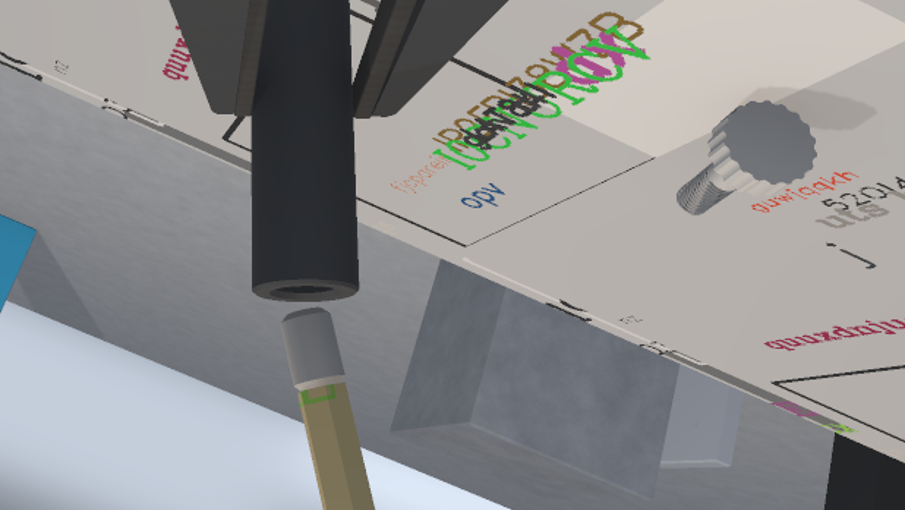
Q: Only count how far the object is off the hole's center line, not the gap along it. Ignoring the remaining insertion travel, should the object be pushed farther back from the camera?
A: No.

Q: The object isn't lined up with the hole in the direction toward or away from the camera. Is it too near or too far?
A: Too far

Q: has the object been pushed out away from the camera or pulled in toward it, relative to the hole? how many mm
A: pushed out away from the camera, 10.7 mm

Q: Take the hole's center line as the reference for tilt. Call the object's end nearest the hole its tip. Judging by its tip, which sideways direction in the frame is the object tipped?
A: Left

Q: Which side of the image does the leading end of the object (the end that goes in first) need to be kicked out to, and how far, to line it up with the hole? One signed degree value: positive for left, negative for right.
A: -12°
